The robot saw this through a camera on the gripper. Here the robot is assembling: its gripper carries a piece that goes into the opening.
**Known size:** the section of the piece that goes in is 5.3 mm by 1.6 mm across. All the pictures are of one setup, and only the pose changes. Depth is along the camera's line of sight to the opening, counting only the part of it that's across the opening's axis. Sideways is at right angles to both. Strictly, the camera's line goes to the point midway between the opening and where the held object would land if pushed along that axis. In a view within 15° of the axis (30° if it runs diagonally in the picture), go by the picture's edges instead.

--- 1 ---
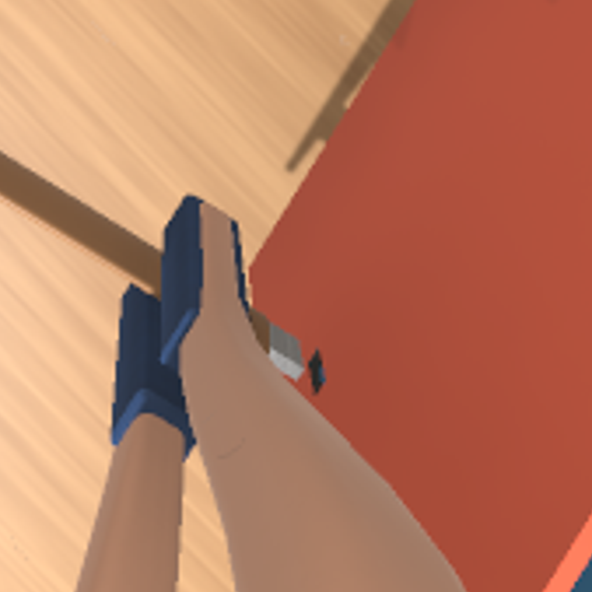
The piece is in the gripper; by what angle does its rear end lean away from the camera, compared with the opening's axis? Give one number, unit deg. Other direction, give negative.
0
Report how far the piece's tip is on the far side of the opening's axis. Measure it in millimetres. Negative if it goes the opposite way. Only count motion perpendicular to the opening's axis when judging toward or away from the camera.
0.0
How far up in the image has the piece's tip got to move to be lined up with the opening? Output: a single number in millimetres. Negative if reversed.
0.0
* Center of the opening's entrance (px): x=316, y=371
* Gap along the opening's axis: 2.6 mm

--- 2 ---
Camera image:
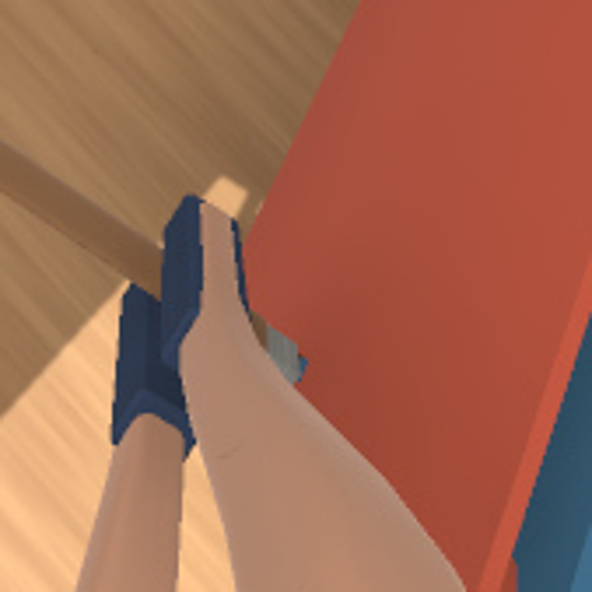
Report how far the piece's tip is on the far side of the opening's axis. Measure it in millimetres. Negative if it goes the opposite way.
-0.3
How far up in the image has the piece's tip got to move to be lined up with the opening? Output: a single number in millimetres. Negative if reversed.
0.0
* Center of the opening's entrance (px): x=295, y=365
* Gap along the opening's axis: 0.2 mm

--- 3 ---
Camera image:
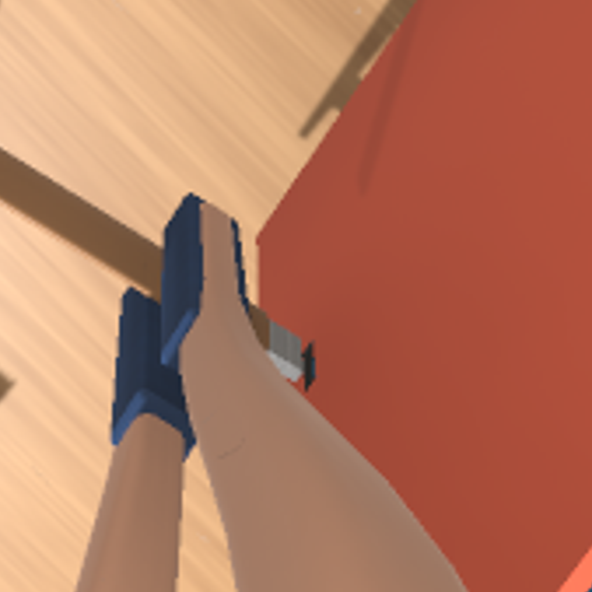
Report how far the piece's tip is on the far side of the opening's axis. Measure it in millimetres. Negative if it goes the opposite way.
0.4
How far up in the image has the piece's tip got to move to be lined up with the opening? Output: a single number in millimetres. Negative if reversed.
0.1
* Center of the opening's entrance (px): x=308, y=365
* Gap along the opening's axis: 1.3 mm

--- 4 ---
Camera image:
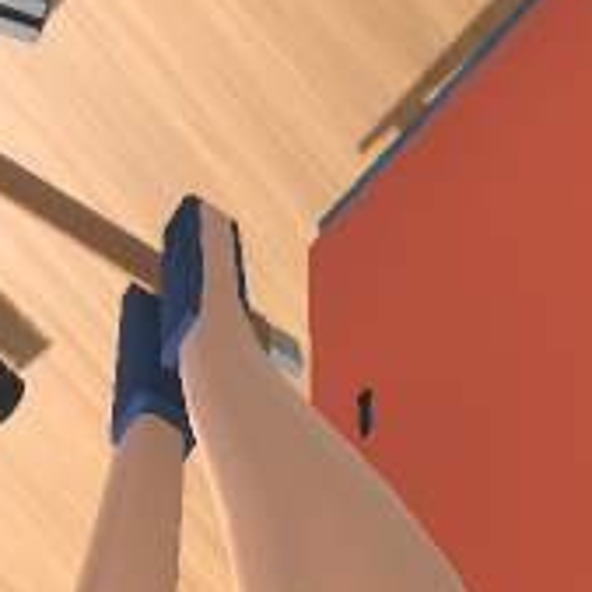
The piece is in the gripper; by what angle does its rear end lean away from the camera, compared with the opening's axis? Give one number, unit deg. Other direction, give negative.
3
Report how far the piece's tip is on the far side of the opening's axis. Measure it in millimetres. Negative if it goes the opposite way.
-0.2
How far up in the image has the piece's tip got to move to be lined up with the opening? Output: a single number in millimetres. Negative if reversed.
-0.2
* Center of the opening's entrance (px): x=365, y=412
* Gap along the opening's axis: 10.2 mm

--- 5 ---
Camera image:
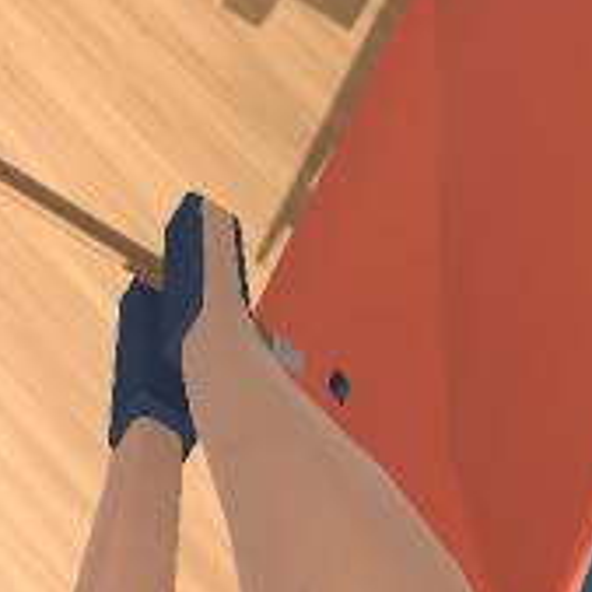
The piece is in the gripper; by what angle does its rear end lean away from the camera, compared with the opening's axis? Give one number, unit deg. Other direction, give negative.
0
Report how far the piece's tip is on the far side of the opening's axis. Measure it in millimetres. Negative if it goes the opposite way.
0.2
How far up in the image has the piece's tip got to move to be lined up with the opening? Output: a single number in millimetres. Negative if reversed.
0.0
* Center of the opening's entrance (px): x=339, y=385
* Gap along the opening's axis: 5.6 mm

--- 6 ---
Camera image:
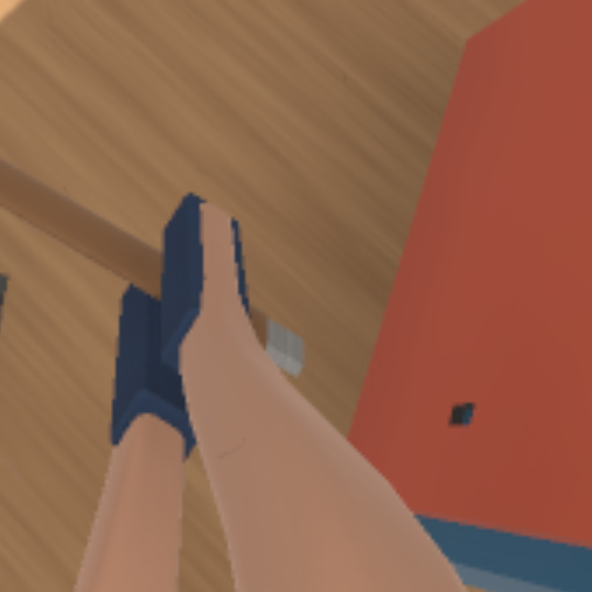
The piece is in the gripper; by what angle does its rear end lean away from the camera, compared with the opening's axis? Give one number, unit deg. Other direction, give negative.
0
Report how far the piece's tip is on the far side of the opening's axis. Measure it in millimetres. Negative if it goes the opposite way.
-4.3
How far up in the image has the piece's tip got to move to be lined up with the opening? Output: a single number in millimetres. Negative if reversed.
3.4
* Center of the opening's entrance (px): x=461, y=414
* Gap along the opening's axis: 21.1 mm

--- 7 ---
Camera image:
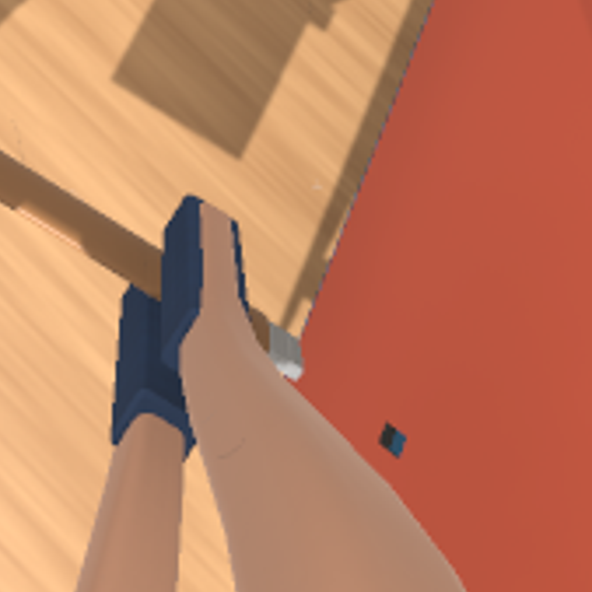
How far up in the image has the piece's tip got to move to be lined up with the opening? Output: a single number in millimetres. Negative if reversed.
-2.3
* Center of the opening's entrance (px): x=392, y=440
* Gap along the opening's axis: 13.9 mm

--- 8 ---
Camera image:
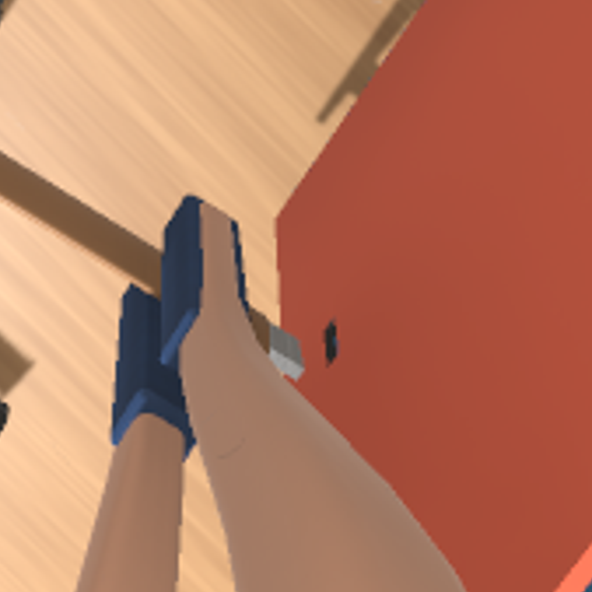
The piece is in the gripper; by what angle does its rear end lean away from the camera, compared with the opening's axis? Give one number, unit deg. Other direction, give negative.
0
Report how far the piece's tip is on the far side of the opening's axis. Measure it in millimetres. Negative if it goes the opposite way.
-0.7
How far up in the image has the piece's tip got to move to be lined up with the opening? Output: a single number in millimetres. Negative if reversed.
3.5
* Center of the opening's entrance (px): x=331, y=341
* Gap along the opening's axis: 3.1 mm
